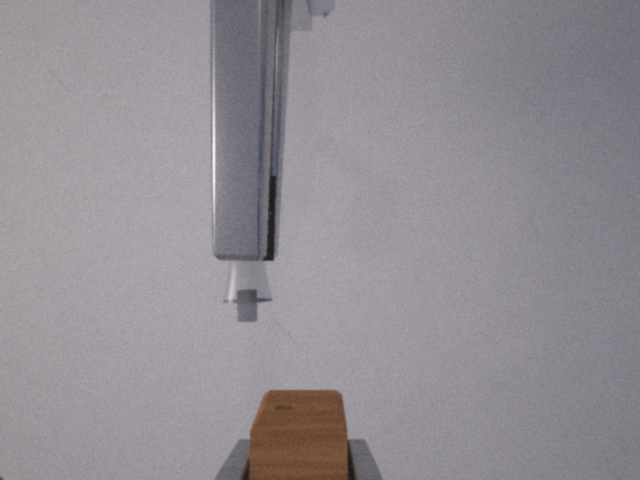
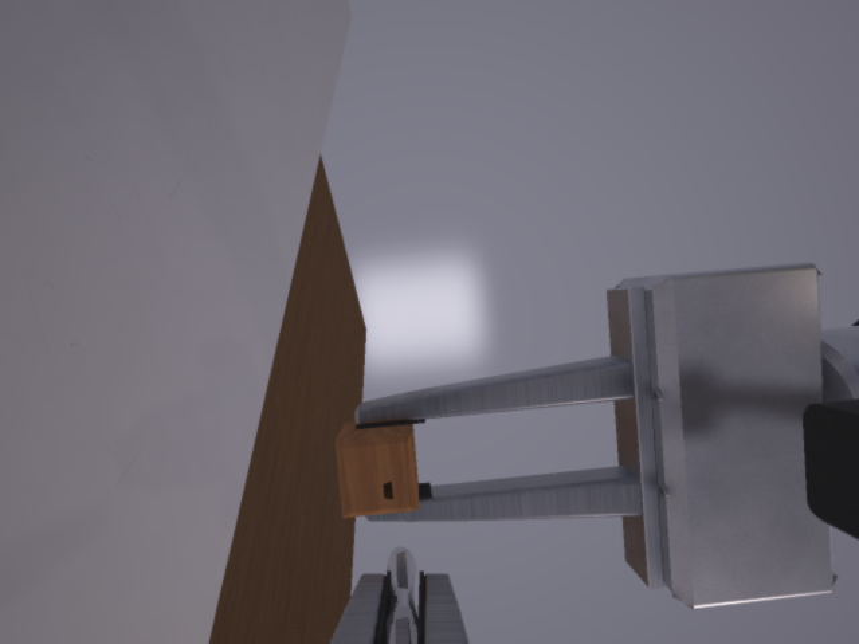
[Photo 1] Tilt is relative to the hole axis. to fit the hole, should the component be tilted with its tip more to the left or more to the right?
left
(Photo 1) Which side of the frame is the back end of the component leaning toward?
Left
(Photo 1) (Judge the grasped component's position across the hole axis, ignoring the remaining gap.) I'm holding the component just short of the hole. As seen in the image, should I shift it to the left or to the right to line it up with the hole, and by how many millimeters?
To the right, 10.6 mm
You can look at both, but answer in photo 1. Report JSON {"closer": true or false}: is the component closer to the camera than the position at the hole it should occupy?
{"closer": true}
